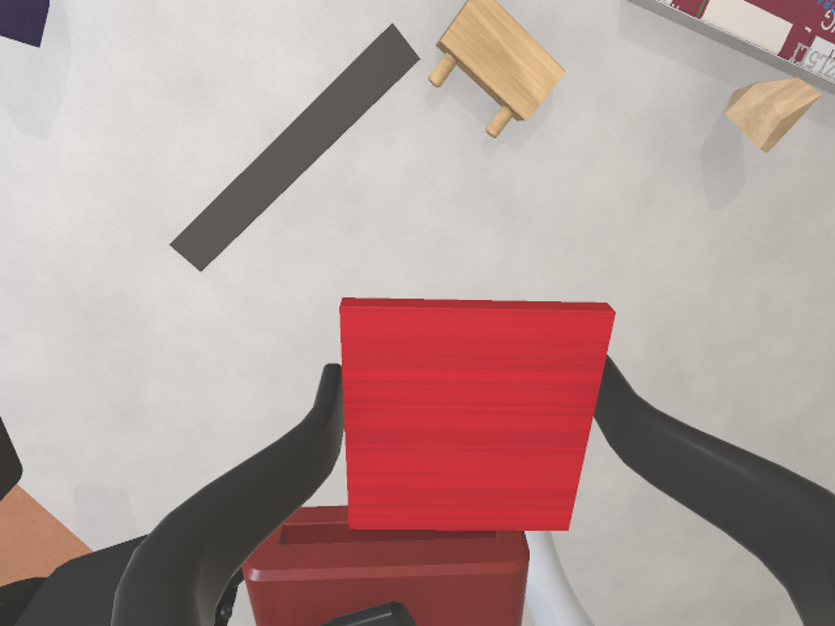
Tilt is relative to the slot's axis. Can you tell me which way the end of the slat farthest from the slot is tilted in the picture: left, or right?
Right
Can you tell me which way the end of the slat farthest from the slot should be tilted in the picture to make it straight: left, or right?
Left
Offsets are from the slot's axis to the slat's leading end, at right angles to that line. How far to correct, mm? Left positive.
18.8 mm
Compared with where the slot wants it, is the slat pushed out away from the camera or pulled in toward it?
Pulled in
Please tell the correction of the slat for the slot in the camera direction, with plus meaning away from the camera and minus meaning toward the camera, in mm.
+0.9 mm
